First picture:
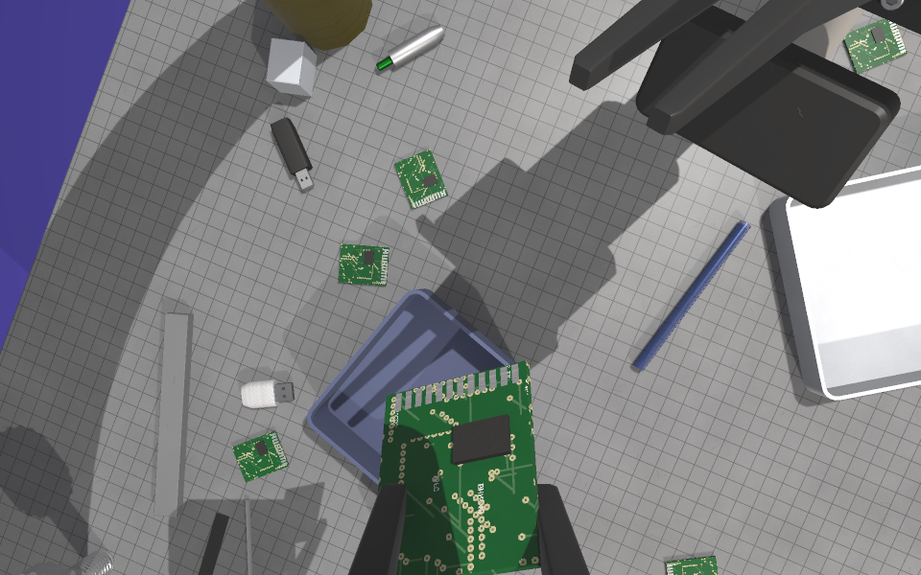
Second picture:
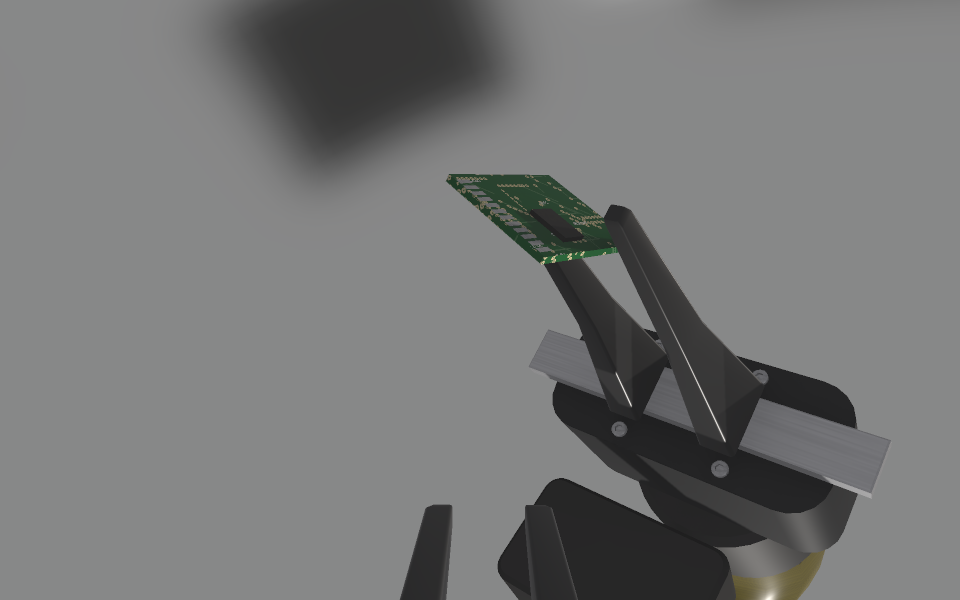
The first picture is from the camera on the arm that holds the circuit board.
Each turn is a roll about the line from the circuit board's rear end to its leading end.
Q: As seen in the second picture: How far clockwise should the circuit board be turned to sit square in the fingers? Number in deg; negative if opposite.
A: -25
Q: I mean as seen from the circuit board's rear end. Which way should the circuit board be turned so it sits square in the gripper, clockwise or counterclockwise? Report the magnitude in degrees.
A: clockwise, 25°
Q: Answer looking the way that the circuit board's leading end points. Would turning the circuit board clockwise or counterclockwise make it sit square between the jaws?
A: clockwise
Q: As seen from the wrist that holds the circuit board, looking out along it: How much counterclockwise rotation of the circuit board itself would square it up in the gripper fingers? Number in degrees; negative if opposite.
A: -25
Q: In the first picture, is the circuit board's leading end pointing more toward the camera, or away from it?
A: away
